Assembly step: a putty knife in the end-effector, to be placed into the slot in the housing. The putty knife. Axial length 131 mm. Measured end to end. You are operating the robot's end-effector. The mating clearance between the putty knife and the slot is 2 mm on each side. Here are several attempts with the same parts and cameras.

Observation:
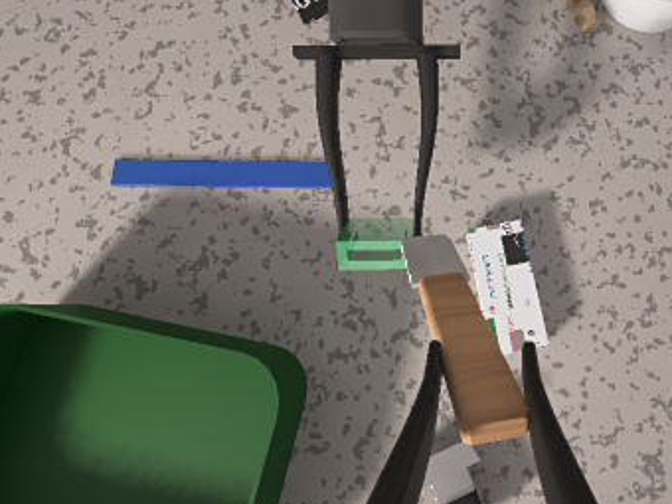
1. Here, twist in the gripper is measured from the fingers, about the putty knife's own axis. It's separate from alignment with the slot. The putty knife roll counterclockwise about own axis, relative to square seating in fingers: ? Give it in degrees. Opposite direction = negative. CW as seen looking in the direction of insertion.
0
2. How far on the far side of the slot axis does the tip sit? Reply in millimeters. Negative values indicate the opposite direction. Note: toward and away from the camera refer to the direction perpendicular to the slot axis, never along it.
-20.0
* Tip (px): (424, 236)
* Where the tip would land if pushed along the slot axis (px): (425, 231)

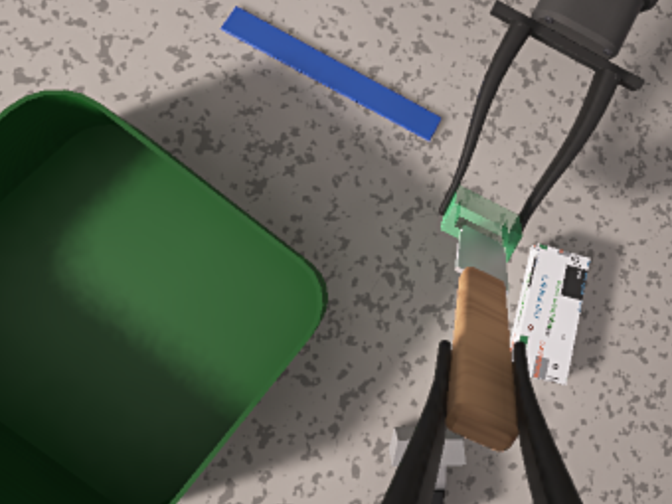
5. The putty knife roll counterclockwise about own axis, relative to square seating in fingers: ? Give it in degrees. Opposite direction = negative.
-28
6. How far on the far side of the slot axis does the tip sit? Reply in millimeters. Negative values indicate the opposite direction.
0.7
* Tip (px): (482, 234)
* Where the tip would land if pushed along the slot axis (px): (482, 234)

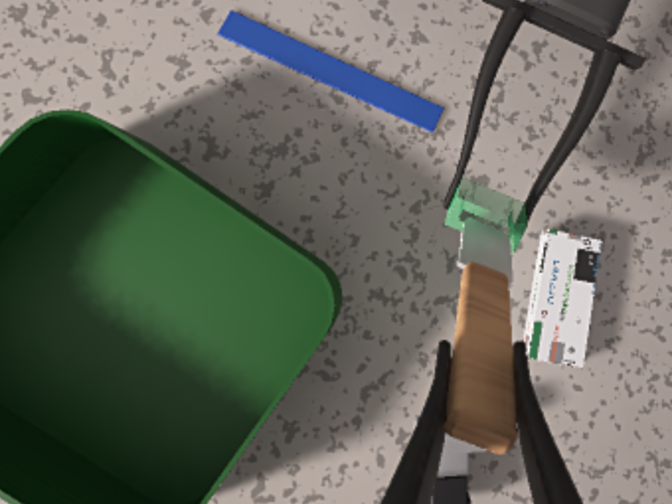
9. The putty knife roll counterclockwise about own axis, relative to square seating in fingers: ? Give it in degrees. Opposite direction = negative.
-24
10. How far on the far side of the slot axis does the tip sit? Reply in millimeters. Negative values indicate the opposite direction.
-0.2
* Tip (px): (486, 225)
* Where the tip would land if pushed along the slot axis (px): (486, 225)

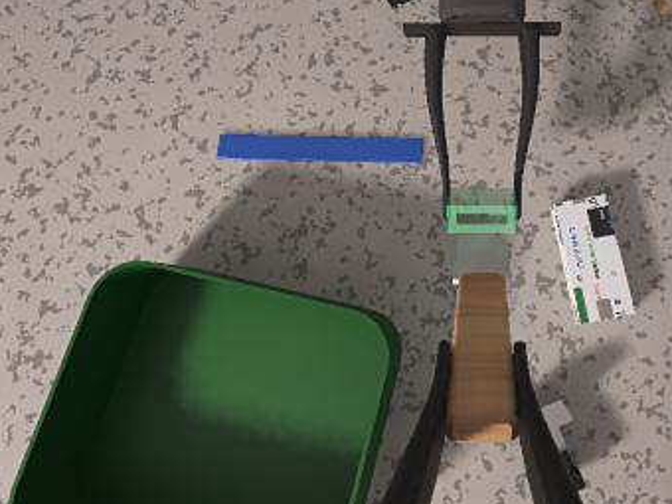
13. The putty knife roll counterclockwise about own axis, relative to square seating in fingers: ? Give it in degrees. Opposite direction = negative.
0
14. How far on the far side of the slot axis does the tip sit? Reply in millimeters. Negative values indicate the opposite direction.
0.0
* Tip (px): (482, 235)
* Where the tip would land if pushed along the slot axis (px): (482, 219)

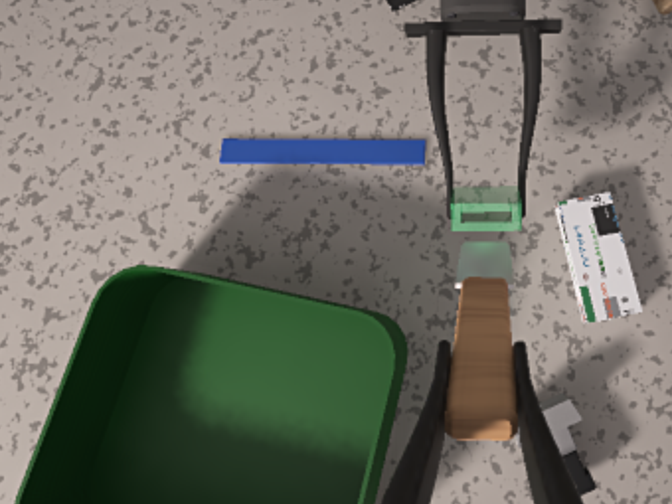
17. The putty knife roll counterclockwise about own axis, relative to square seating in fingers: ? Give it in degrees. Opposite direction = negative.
0
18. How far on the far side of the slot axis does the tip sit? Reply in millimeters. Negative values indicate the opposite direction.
5.6
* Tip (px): (485, 242)
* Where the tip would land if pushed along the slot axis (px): (485, 227)
